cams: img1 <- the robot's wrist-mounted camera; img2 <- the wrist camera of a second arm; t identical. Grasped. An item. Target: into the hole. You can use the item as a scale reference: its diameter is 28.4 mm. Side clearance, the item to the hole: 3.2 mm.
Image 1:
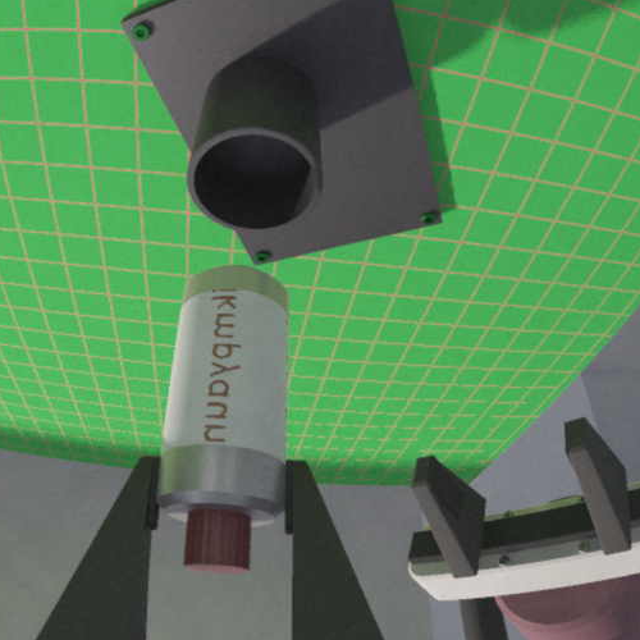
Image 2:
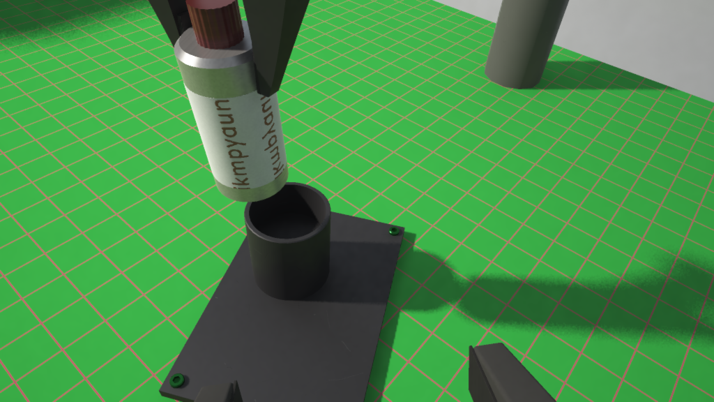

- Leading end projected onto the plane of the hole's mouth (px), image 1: (243, 223)
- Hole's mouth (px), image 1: (254, 185)
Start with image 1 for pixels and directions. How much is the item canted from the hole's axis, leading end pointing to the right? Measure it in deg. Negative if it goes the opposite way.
0
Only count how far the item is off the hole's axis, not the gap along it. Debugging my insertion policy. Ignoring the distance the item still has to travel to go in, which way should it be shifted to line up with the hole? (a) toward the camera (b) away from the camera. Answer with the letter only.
a
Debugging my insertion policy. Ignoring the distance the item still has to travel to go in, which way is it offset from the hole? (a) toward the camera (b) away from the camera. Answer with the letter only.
b
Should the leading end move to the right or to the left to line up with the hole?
Right
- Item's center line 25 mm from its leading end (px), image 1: (230, 375)
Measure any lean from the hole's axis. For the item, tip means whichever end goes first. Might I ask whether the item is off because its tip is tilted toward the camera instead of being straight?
Yes
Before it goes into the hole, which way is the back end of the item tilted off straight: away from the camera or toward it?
The back end is tilted 5° away from the camera.
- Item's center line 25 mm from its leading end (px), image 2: (241, 129)
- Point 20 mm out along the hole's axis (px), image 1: (250, 233)
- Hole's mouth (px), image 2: (287, 210)
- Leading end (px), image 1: (237, 292)
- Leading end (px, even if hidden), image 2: (253, 179)
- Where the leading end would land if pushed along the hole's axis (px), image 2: (259, 225)
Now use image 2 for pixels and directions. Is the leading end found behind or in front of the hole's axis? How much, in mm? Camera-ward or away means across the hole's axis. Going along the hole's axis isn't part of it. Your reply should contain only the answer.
8 mm in front
